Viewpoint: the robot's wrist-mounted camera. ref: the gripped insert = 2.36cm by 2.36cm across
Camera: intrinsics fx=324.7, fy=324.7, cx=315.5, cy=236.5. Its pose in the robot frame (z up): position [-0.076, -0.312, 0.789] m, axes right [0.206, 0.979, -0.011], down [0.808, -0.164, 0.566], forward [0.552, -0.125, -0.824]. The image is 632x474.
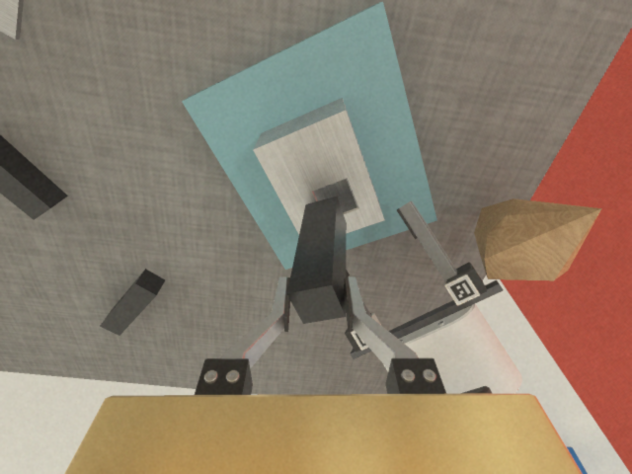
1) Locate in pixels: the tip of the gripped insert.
(326, 213)
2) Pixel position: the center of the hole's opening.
(335, 200)
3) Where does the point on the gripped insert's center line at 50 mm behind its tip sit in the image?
(321, 257)
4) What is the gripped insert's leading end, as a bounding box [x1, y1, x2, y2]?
[305, 196, 346, 230]
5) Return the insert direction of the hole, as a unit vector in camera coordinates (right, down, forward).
[0.01, -0.57, 0.82]
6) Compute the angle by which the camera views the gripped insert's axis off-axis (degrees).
32°
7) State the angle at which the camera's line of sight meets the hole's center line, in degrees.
28°
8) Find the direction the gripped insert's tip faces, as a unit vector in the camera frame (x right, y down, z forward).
[0.08, -0.59, 0.81]
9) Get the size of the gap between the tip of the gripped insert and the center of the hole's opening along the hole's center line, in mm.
6.3 mm
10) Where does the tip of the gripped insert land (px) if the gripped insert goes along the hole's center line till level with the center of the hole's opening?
(326, 209)
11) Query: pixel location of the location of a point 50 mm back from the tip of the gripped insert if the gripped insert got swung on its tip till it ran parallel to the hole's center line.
(327, 256)
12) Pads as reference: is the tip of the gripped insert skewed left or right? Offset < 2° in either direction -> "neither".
Right
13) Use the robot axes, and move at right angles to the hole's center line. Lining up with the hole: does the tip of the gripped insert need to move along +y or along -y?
+y
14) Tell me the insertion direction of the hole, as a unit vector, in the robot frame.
[0.00, 0.00, -1.00]
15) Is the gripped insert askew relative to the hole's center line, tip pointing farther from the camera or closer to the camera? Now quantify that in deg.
Closer, 1°
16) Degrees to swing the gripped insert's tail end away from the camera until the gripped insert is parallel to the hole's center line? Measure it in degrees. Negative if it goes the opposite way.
-1
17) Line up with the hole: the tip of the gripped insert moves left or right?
Right
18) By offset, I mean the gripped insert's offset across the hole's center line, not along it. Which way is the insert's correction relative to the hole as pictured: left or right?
Right
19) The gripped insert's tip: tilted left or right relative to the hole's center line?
Right
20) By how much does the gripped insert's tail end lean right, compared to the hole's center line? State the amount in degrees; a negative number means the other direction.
-4
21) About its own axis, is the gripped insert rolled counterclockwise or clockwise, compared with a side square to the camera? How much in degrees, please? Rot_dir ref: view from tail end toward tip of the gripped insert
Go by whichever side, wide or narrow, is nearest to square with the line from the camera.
Counterclockwise, 23°
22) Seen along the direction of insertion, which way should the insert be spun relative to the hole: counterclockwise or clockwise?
It should be spun counterclockwise.
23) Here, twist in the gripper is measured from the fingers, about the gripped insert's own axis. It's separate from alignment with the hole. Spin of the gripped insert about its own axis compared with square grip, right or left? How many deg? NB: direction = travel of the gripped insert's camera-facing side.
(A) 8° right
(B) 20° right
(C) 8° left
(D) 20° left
D
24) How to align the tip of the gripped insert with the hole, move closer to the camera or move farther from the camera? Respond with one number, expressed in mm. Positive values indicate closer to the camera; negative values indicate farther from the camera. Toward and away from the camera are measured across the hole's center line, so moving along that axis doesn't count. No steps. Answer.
7.3
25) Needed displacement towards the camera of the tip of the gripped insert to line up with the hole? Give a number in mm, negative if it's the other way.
7.3
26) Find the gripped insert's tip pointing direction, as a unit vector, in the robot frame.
[-0.01, 0.07, -1.00]
